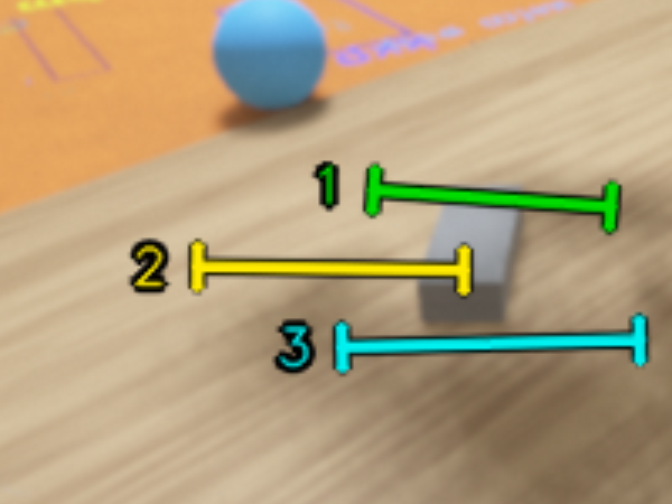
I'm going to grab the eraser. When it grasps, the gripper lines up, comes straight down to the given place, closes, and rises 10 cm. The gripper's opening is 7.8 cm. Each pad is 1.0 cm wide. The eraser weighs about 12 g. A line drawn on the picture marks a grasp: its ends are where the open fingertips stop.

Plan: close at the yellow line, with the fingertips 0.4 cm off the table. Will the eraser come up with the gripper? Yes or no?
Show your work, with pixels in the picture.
Open fingertips: (197, 266) and (464, 270)
Way in: a finger hits the eraser at (458, 256).
Answer: No
